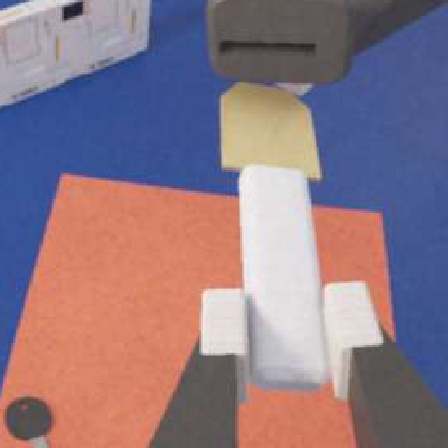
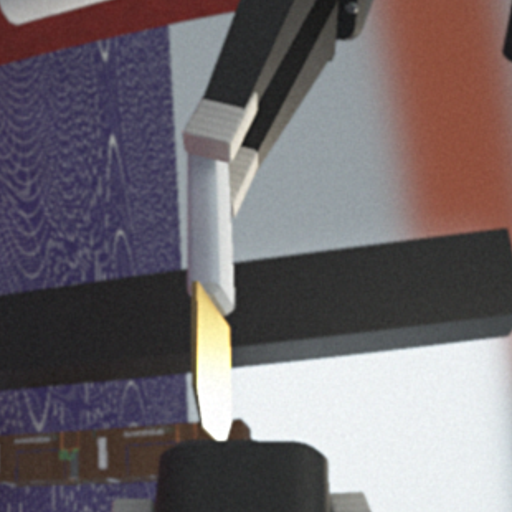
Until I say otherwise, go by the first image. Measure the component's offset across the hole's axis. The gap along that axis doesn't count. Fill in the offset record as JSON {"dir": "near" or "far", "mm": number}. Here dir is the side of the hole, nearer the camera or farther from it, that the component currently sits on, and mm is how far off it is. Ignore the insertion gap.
{"dir": "far", "mm": 4.9}
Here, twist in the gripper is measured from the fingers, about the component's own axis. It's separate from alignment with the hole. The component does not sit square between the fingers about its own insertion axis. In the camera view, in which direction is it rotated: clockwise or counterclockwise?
Clockwise
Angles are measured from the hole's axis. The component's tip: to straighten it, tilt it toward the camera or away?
Away, by 2°.
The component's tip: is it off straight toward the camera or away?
Toward, by 2°.
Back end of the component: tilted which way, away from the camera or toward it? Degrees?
Away from the camera, 2°
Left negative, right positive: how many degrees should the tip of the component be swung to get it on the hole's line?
8°
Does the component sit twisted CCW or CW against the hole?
It sits twisted 15° CW.
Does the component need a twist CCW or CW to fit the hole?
It needs a 15° twist CCW.
